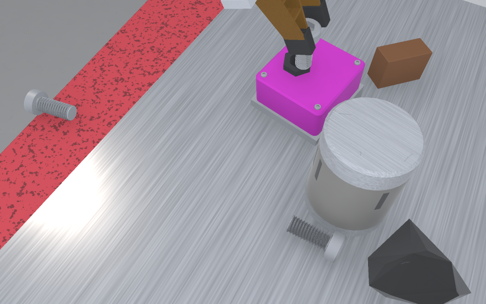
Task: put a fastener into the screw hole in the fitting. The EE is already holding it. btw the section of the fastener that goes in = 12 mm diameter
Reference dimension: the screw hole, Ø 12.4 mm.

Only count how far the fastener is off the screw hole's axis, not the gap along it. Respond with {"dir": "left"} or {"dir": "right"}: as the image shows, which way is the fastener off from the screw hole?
{"dir": "right"}
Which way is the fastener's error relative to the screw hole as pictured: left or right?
Right
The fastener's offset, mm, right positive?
4.3 mm
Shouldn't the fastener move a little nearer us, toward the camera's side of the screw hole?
No
